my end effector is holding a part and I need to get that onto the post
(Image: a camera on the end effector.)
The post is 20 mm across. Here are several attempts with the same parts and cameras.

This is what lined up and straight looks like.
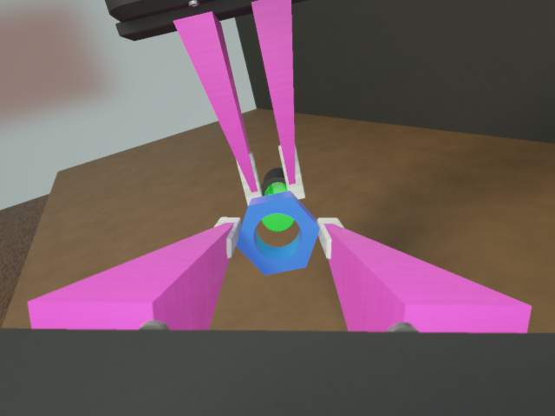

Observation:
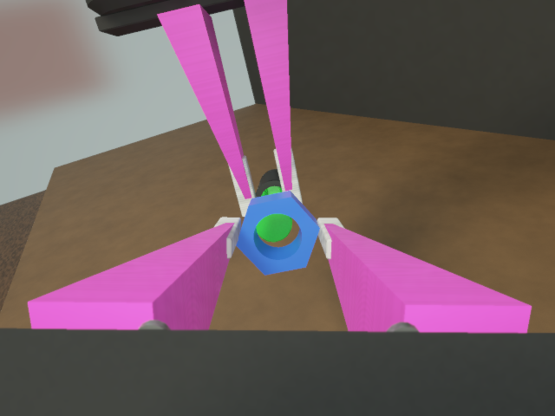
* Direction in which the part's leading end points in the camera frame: [0.01, -0.21, 0.98]
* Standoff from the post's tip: 10.6 mm

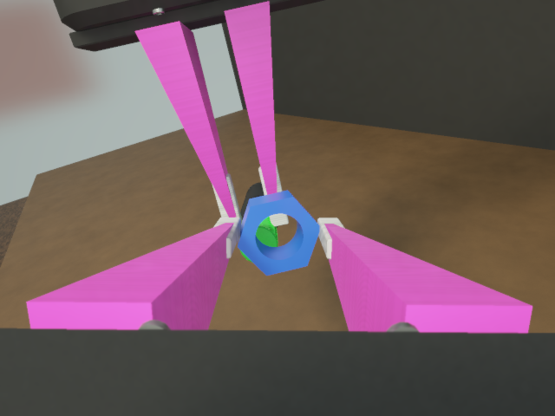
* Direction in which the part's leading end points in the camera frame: [-0.10, -0.22, 0.97]
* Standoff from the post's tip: 3.6 mm

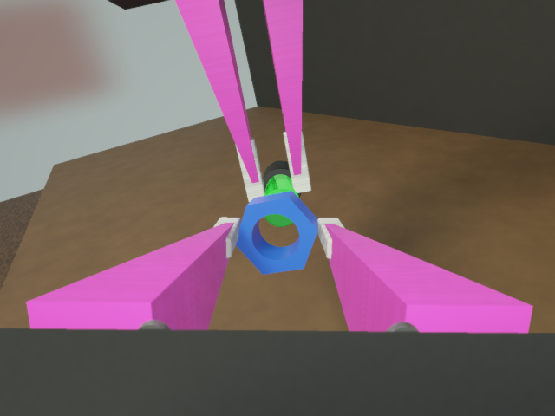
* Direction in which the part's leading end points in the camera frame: [0.13, -0.22, 0.97]

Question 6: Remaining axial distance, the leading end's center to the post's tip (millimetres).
Unclear when looking along the axis: about 3 to 21 mm. A side view would help.
